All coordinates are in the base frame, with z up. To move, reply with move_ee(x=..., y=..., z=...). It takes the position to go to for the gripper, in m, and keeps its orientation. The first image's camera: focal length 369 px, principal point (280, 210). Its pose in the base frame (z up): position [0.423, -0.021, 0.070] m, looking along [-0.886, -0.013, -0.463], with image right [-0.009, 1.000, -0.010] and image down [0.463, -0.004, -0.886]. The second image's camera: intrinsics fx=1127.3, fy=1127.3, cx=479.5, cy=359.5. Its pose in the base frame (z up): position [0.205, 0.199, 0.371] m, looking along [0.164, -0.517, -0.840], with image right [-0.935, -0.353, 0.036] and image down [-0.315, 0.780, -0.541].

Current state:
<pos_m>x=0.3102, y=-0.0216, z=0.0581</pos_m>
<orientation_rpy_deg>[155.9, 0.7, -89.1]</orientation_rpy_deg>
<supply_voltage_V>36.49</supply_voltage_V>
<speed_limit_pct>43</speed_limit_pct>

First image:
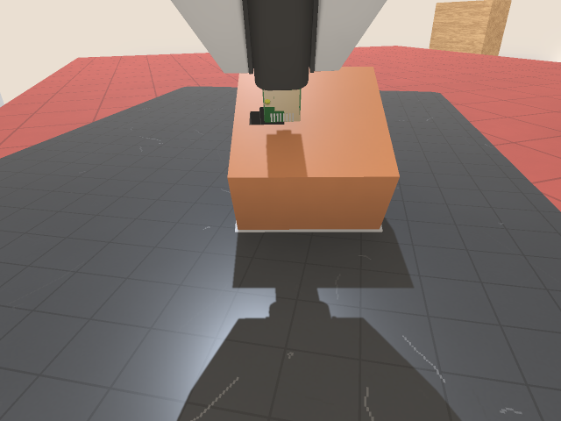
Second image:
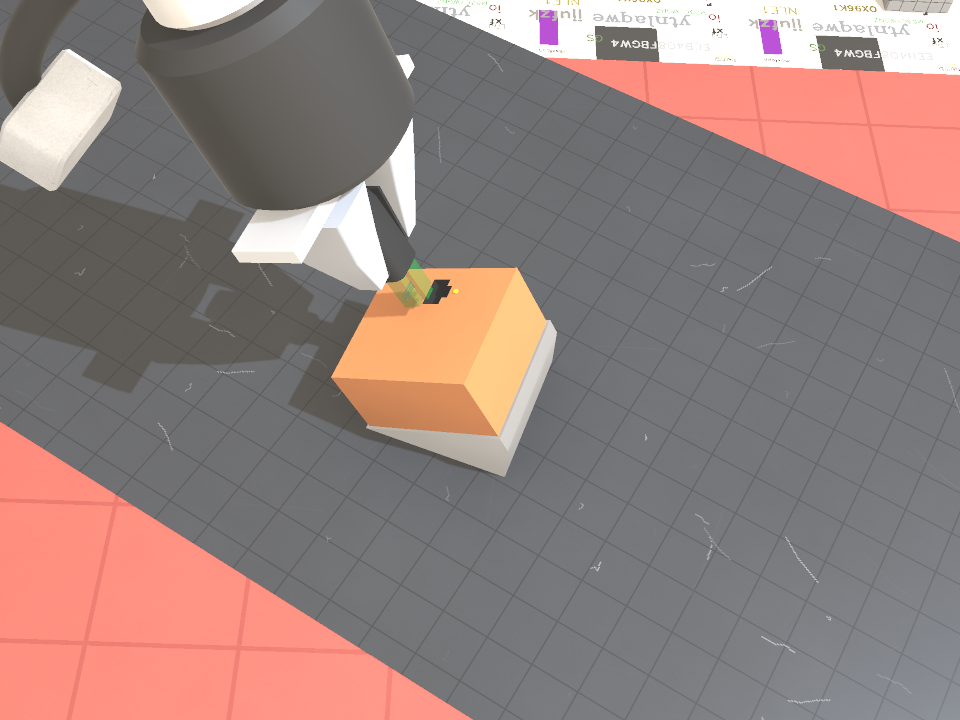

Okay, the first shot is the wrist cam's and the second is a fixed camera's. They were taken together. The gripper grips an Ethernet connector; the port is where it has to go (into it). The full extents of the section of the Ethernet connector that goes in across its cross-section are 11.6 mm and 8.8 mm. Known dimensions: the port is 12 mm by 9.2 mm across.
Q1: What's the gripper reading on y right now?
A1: -0.0216

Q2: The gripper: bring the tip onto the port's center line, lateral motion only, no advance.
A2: move_ee(x=0.3072, y=-0.0269, z=0.0596)
